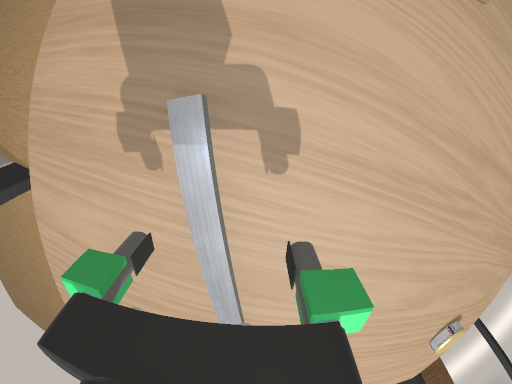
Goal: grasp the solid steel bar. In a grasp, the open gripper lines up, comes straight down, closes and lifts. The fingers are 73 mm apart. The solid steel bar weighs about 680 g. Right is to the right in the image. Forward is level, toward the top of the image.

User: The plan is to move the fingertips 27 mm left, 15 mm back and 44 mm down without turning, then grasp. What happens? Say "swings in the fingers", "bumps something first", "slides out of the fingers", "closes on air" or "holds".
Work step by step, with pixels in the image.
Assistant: Open fingertips: [150, 225] and [241, 232]
Their height above the table: 7 mm
Way in: clear.
The fingers overlap it by 6 mm from their tips.
Width at the pads: 25 mm
Once gripped, the pads press on it about 10° from head-on.
Weight: about 680 g
Center of mass: [219, 275], 45 mm horizontally from the middle of where it's gripped
That's more twist than the pads can resist.
Answer: swings in the fingers
